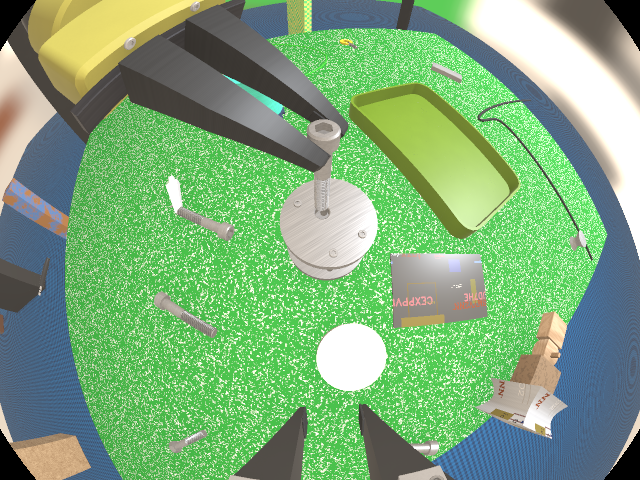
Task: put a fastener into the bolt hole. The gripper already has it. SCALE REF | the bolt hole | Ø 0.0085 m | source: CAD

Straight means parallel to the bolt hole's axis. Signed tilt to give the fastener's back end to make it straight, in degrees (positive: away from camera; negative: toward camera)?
-2°
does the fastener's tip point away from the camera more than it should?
no
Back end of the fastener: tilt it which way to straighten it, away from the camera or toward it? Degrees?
Toward the camera, 2°
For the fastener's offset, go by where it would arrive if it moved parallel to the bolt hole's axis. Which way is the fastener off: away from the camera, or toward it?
away
